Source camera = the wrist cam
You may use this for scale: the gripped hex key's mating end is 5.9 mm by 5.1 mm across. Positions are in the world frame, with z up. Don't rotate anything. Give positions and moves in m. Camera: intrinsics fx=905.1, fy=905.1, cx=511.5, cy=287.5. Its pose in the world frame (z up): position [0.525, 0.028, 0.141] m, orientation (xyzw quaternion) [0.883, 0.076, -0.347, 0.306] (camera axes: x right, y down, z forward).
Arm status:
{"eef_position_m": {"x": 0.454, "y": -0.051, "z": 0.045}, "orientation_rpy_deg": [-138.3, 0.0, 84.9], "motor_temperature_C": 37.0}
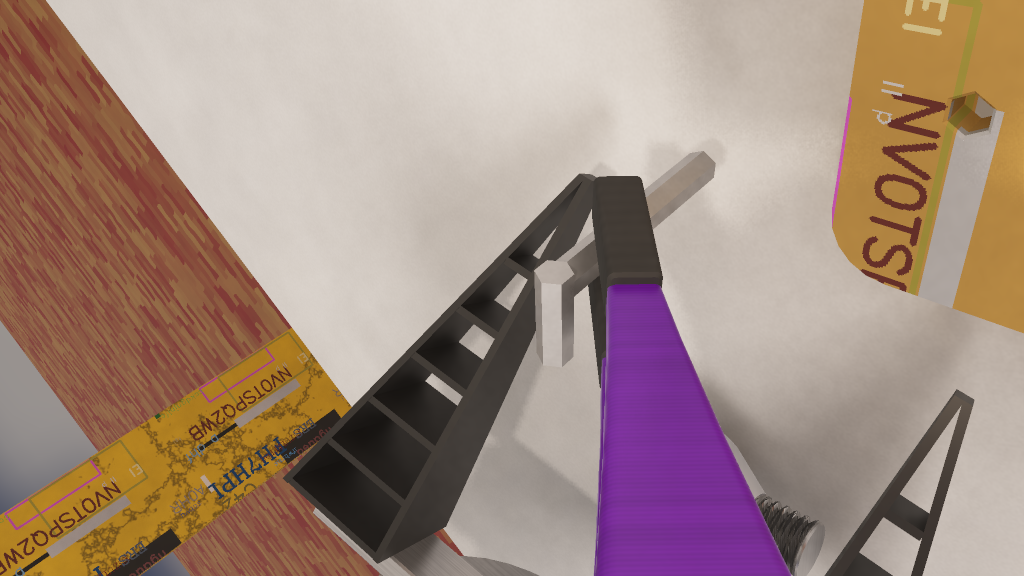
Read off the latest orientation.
[-138.3, 0.0, 84.9]
